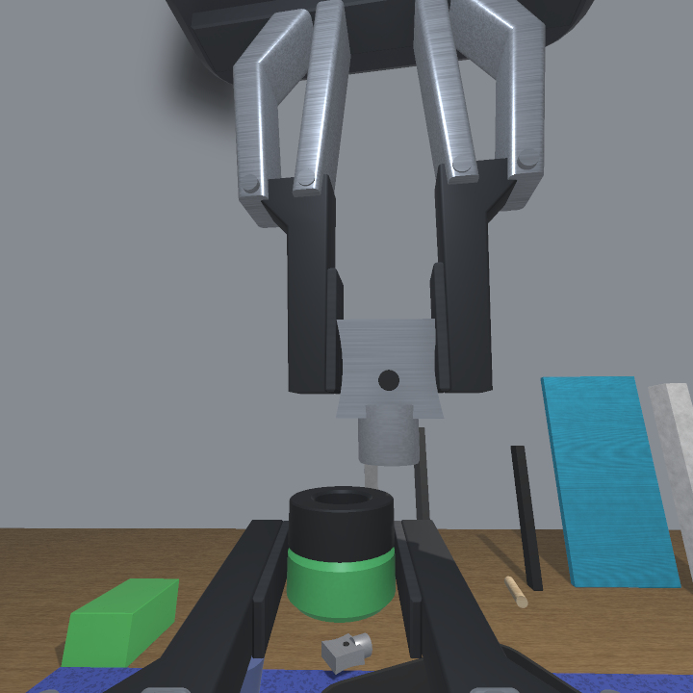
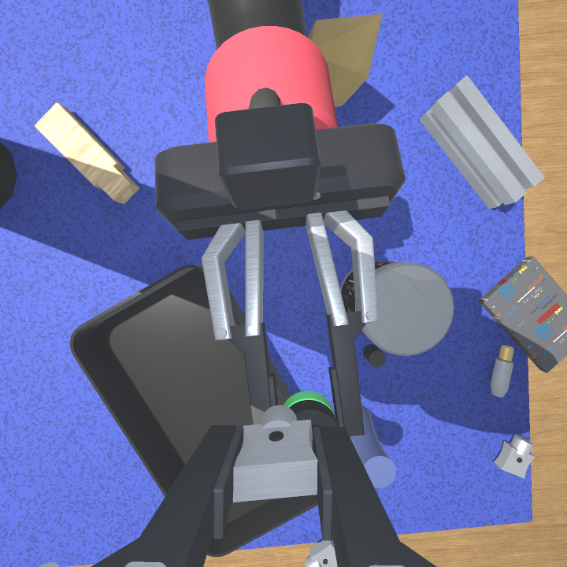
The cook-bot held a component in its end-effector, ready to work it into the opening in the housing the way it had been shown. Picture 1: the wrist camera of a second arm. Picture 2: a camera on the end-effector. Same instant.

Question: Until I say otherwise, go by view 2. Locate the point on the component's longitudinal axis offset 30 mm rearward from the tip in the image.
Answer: (275, 473)
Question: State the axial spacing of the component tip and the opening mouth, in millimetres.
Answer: 11.1 mm
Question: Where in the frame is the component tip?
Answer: (279, 422)
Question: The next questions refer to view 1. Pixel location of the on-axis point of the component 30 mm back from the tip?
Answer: (386, 336)
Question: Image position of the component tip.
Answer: (388, 461)
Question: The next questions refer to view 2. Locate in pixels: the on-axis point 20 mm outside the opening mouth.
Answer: (314, 473)
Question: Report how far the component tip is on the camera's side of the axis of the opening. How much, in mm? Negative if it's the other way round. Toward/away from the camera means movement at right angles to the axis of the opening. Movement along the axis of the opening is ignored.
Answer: +14.8
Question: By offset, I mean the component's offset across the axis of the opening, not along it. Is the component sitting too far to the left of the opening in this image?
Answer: Yes
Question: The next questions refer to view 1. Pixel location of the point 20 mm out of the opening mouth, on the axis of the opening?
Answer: (342, 421)
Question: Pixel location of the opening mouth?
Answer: (341, 496)
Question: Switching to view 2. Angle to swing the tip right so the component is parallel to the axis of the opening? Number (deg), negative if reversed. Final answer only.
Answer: 0
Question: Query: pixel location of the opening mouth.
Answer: (310, 442)
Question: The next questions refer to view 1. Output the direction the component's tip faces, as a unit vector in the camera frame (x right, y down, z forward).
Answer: [0.00, 0.98, -0.19]
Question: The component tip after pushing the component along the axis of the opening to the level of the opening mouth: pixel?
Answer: (389, 512)
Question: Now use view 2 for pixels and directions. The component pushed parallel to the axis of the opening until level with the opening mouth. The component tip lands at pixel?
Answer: (280, 409)
